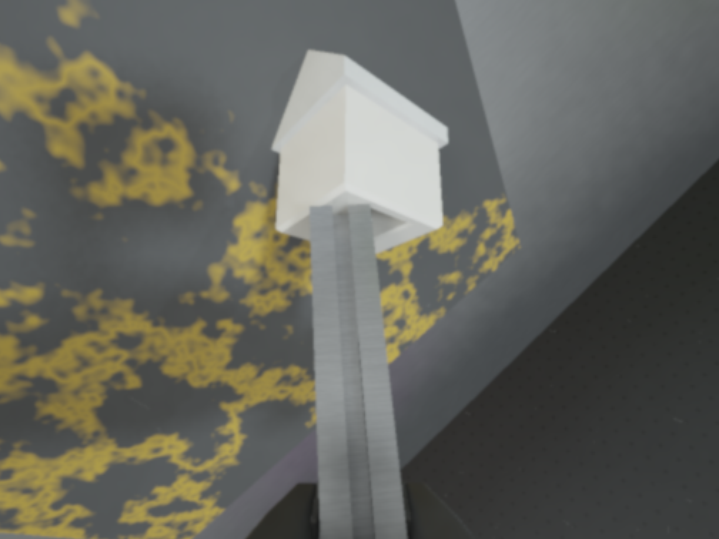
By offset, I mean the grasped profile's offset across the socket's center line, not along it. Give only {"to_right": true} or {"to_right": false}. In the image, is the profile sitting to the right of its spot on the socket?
{"to_right": false}
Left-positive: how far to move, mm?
-10.8 mm
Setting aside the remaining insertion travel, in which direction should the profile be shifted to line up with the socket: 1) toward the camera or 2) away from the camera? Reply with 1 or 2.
2
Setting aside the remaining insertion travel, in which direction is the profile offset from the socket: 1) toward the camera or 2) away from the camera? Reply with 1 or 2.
1
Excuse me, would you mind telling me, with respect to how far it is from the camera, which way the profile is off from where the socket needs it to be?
Too near the camera
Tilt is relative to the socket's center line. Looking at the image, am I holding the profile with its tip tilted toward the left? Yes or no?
Yes
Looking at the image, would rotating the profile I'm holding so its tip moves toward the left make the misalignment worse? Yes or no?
Yes
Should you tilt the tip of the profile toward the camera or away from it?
toward
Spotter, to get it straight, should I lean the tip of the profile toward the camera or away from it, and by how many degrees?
Toward the camera, 9°
